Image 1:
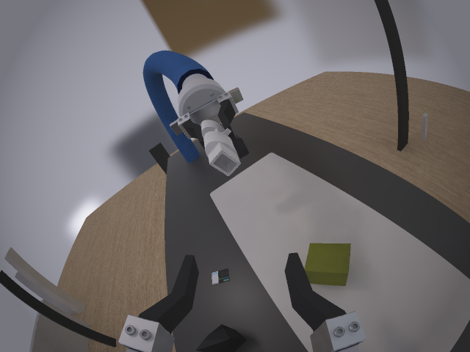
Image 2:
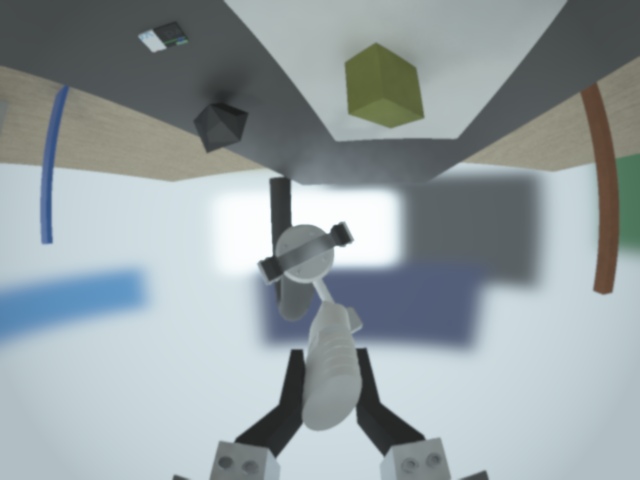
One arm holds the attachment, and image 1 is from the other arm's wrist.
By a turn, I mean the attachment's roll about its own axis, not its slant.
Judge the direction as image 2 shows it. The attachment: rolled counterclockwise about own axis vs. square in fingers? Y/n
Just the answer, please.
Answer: no
